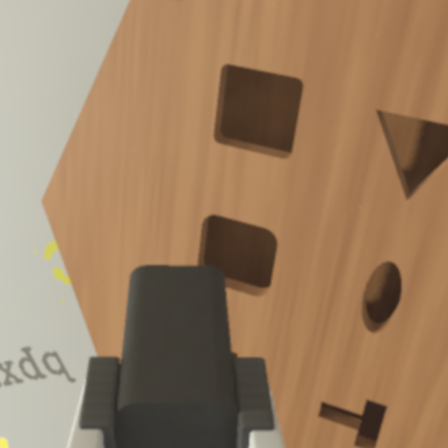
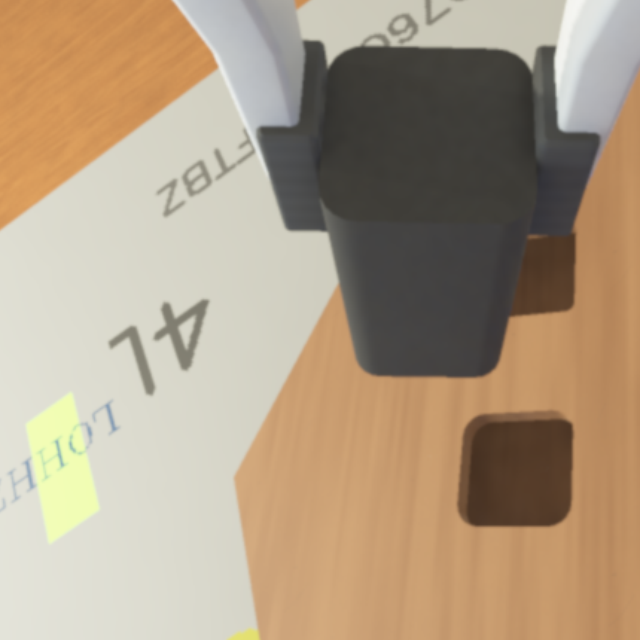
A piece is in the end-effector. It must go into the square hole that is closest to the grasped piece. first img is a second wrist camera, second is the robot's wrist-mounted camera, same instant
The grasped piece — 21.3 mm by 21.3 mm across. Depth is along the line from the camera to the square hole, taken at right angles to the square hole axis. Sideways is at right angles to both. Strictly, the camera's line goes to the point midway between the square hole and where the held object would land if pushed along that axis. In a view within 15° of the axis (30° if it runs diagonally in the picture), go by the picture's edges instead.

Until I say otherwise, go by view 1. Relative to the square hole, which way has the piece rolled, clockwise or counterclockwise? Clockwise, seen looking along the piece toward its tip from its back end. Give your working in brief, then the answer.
Across its tip, its midline runs from [130, 304] to [224, 304]
Matched to the square hole, that would run from [130, 301] to [223, 307]
So it's rolled about 4° counterclockwise
Answer: Counterclockwise
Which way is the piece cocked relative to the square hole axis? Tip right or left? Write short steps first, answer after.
Tip at [177, 304]
30 mm back along its center line: [176, 396]
If it were straight, that would be at [115, 381]
The difference has a component of 57.8 px right
At about 5.2 px/mm, that's 57.8 / 5.2 = 11.1 mm
Its back end leans asin(11.1 / 30) = 22° that way, so its tip points left
Answer: Left
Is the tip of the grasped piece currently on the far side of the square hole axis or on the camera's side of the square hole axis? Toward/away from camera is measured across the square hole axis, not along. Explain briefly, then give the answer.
View 1: tip at [177, 304], square hole at [236, 256]
View 2: tip at [428, 310], square hole at [514, 467]
Let g be the gap along the axis, d the offset away from view 1's camera, and s the offset to the right in view 1
s ≈ -4.2 mm
In view 1 it looks 16.8 mm out along the axis: 0.56 g + 0.83 d + 0.01 s = 16.8
In view 2 it looks -8.7 mm across the axis (down is positive): 0.96 d - 0.27 s = -8.7
Solving: g = 45.3 mm, d = -10.2 mm
Answer: Camera's side
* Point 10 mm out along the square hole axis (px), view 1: [223, 272]
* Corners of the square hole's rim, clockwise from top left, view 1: [203, 211], [280, 232], [268, 300], [195, 278]
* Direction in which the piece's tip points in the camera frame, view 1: [0.02, -0.51, 0.86]
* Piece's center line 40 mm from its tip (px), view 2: [429, 148]
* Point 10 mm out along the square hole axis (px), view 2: [497, 452]
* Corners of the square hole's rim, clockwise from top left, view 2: [464, 414], [574, 409], [571, 527], [455, 526]
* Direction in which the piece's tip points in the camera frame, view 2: [-0.02, 0.38, 0.93]
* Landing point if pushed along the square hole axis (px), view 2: [520, 412]
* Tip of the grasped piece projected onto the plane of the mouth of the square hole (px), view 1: [242, 222]
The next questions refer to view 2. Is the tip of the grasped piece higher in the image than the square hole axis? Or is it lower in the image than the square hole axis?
Higher
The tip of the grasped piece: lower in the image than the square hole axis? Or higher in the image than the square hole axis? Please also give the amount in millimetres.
Higher, 11.0 mm
